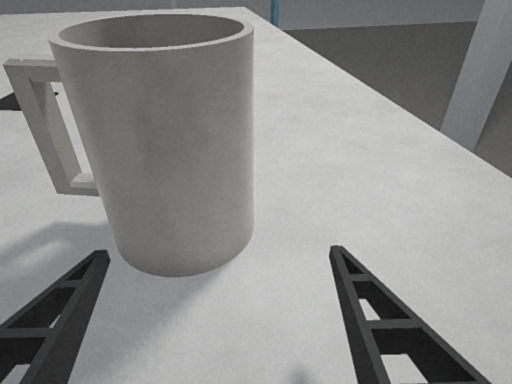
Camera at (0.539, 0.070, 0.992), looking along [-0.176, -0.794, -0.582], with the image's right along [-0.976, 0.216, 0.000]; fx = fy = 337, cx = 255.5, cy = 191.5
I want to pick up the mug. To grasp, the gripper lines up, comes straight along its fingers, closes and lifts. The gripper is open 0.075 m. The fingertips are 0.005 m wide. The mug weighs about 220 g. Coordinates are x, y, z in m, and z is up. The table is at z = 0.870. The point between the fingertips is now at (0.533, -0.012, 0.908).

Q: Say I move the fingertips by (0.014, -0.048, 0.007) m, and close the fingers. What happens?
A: It's held firmly, and lifts cleanly.

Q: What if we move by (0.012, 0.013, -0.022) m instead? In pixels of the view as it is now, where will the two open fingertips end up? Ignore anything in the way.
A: (81, 334) and (302, 329)

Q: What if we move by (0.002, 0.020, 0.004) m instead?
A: (88, 296) and (352, 290)
